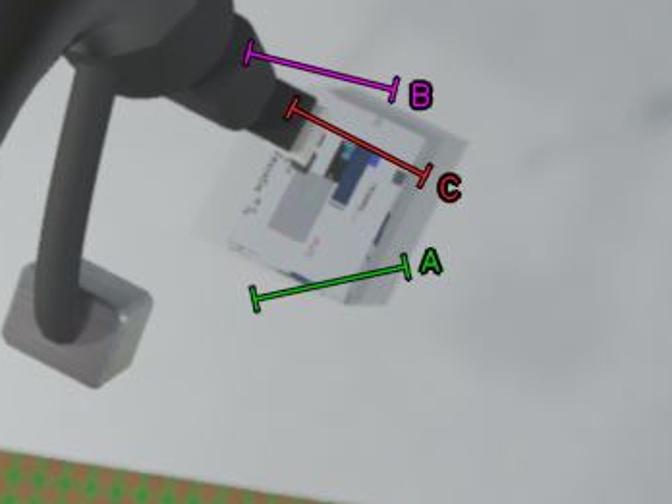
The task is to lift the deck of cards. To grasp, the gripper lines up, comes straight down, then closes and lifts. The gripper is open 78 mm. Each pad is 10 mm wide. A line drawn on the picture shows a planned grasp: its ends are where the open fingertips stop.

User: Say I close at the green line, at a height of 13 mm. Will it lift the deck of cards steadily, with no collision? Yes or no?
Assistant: No
